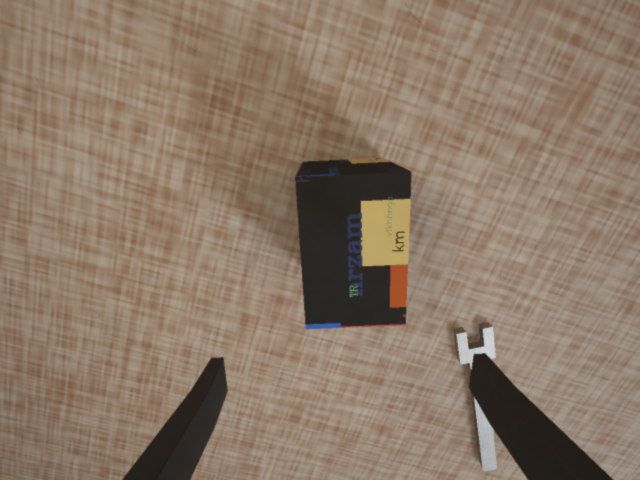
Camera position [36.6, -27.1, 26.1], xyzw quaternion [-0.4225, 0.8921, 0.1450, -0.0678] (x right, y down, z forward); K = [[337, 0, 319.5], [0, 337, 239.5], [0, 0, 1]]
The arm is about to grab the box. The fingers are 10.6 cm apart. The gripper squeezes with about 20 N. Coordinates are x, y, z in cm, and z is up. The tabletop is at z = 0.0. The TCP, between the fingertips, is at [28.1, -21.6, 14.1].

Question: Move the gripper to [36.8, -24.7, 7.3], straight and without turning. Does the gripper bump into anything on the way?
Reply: Yes

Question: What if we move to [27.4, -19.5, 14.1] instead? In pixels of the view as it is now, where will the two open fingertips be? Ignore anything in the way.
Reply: [201, 408] and [437, 404]

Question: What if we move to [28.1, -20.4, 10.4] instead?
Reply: [227, 339] and [421, 336]

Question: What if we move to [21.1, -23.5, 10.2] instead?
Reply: [350, 386] and [533, 383]

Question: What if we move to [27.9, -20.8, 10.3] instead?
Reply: [236, 336] and [430, 332]
